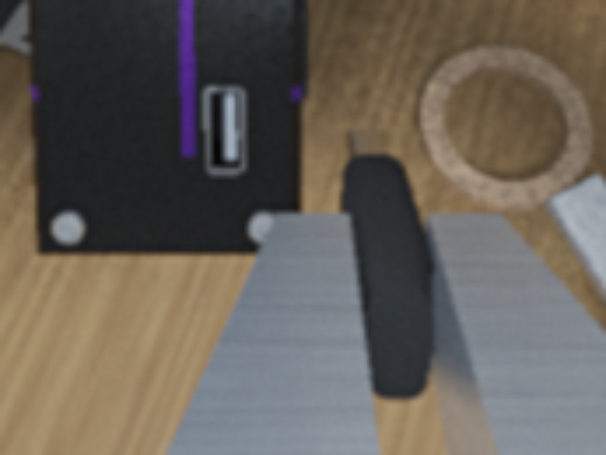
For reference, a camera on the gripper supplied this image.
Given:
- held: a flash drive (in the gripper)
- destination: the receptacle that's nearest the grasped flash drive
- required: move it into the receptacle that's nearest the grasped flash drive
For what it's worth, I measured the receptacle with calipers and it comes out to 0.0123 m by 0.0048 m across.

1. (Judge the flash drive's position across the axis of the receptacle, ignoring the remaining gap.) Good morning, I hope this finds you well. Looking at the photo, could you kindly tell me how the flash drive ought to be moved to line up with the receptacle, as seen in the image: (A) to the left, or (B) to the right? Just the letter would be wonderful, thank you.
A

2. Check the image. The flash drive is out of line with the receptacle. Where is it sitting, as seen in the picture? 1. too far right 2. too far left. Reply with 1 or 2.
1
